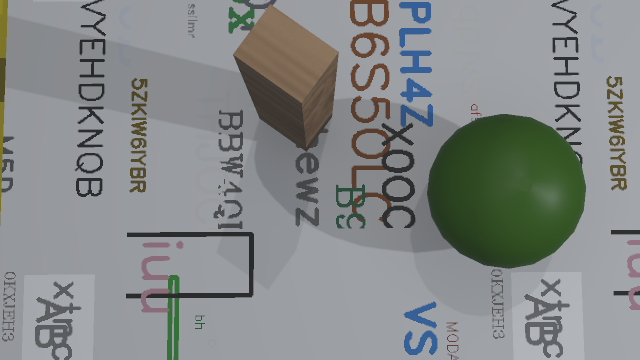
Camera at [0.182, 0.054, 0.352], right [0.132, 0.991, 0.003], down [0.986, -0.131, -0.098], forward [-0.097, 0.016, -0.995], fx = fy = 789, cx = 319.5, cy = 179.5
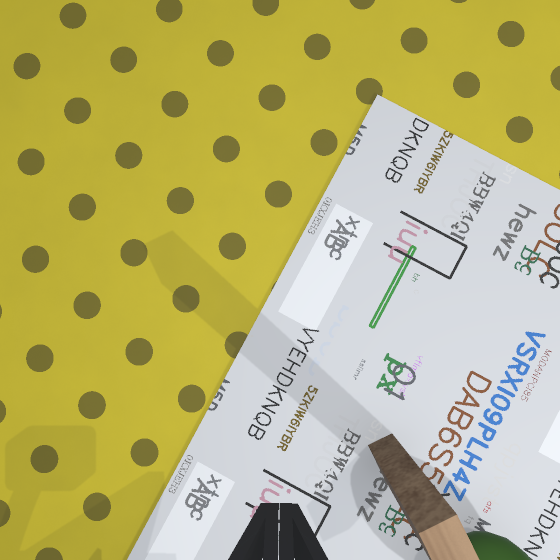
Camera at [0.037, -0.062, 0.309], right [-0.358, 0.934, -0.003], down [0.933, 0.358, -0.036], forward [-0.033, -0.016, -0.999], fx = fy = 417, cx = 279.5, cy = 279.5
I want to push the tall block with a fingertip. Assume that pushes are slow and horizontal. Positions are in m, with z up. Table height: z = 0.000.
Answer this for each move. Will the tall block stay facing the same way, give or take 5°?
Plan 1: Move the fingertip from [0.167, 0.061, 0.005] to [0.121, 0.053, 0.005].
Yes.
